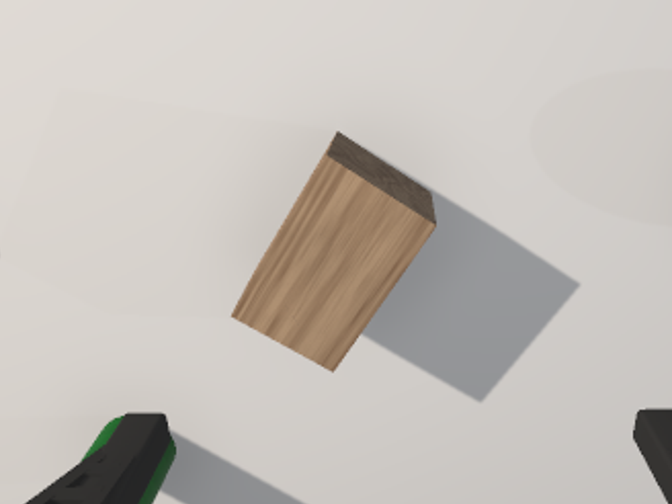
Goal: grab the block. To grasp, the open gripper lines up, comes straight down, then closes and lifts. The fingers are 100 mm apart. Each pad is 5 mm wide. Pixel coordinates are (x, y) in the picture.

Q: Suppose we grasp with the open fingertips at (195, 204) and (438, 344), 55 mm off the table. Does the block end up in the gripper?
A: No.
